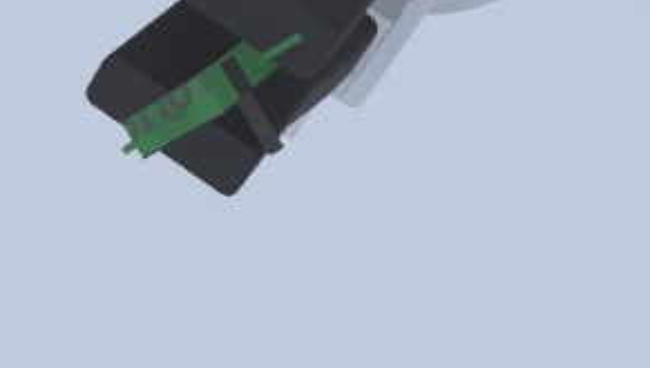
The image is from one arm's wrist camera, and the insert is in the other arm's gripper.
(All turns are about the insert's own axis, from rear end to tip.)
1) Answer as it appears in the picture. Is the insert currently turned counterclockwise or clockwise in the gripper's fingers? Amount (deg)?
clockwise, 25°
